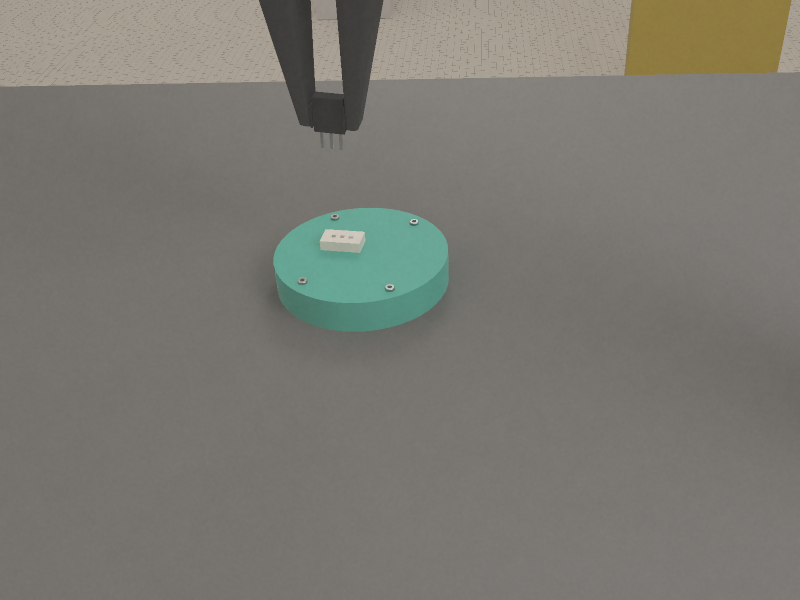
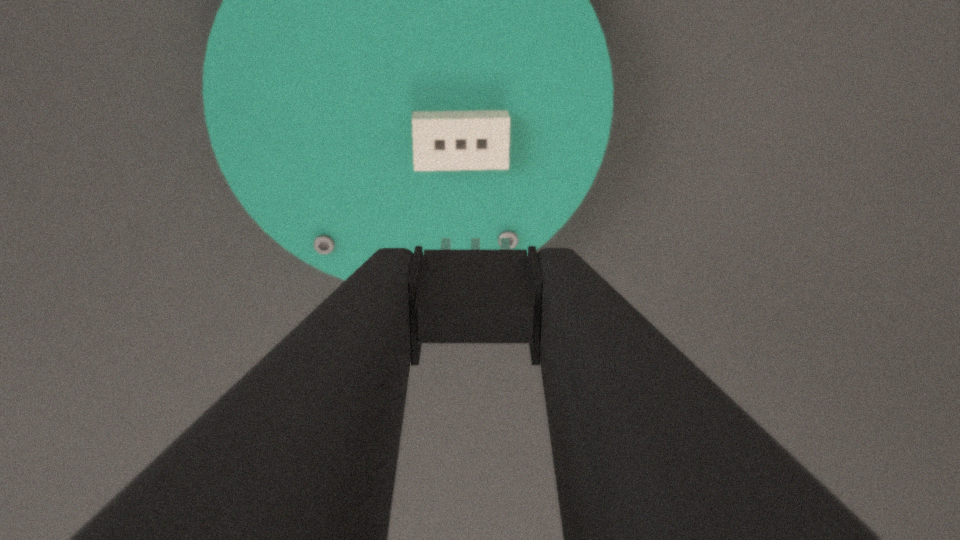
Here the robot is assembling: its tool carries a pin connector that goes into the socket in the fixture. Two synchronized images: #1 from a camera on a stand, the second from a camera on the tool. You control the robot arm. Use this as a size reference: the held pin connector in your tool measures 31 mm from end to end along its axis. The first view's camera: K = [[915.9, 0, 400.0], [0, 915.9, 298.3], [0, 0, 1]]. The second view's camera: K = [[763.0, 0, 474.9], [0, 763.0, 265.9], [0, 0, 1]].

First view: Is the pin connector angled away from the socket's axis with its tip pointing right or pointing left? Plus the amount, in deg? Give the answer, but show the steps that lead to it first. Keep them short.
Tip at (332, 148)
30 mm back along its center line: (328, 97)
If it were straight, that would be at (326, 94)
The difference has a component of 1.7 px right
At about 1.97 px/mm, that's 1.7 / 1.97 = 0.9 mm
Its rear end leans asin(0.9 / 30) = 2° that way, so its tip points left
=> 2° left
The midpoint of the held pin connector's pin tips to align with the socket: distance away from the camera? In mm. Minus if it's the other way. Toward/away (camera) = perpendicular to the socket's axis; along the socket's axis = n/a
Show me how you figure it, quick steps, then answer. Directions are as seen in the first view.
The first view: tip at (332, 148), socket at (342, 236)
The second view: tip at (475, 241), socket at (461, 144)
Let g be the gap along the axis, d the offset away from the first view's camera, and s the offset to the right in the first view
s ≈ -0.6 mm
In the first view it looks 46.7 mm out along the axis: 0.85 g + 0.52 d = 46.7
In the second view it looks 16.8 mm out along the axis: 0.34 g + 0.92 d + 0.18 s = 16.8
Solving: g = 56.5 mm, d = -2.5 mm
=> 2.5
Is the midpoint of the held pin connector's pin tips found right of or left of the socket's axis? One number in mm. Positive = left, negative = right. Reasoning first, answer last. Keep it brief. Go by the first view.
Tip at (332, 148), socket at (342, 236)
Gap along the axis ≈ 56.2 mm
Pushed straight in, it lands at (341, 238)
Its miss has a component of 1.1 px left
Scale that way ≈ 1.77 px/mm
Offset = 1.1 / 1.77 = 0.6 mm
=> 0.6
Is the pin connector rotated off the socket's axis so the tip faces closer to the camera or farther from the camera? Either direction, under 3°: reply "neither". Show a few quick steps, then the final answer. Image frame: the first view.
If it were straight, the pin connector would be seen about 64° from end-on
It's seen about 58° from end-on
Its rear end leans 64 - 58 = 6° closer to the camera, so its tip points farther from the camera
=> Farther
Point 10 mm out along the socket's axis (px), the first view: (340, 221)
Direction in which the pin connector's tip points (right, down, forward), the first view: [0.01, 0.74, 0.67]
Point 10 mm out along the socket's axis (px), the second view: (463, 159)
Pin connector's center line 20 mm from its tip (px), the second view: (475, 290)
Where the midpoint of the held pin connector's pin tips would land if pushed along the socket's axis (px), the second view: (460, 135)
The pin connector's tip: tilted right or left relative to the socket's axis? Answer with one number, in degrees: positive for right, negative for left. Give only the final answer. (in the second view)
3
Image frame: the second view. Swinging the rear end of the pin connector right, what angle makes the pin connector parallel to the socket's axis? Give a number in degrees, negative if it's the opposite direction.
3
